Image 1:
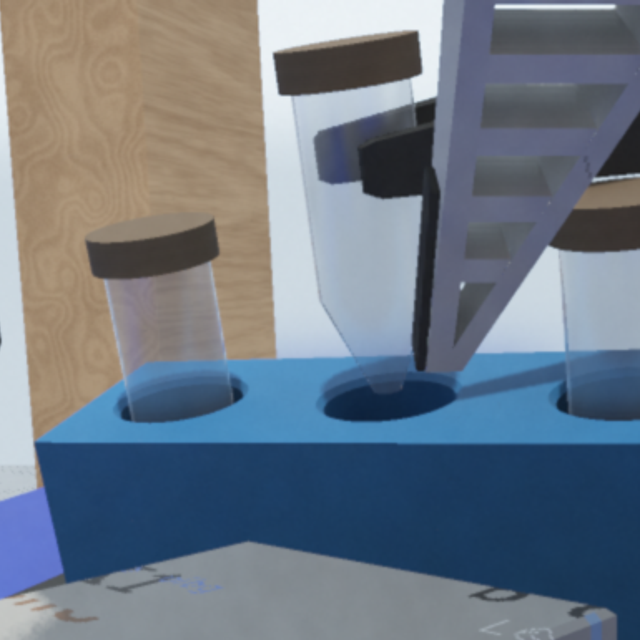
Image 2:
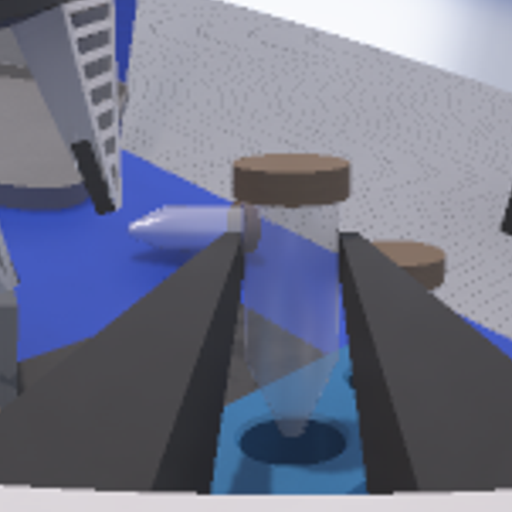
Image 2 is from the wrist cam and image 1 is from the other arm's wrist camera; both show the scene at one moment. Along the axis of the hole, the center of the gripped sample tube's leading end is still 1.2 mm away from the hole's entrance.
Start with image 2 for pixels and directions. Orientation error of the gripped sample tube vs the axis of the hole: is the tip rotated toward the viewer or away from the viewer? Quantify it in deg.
0°

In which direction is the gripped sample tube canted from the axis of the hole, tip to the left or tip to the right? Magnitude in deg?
0°
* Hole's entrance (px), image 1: [388, 395]
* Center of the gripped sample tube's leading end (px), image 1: [387, 389]
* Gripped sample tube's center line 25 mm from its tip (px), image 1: [369, 240]
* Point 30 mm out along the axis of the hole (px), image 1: [367, 216]
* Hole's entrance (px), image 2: [292, 437]
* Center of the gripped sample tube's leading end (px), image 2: [291, 431]
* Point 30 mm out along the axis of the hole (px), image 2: [292, 299]
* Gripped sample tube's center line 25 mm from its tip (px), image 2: [291, 317]
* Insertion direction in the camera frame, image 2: [0.00, 0.96, 0.27]
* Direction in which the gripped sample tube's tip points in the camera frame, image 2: [0.00, 0.96, 0.27]
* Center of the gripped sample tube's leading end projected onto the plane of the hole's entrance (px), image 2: [291, 436]
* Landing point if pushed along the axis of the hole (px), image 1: [388, 396]
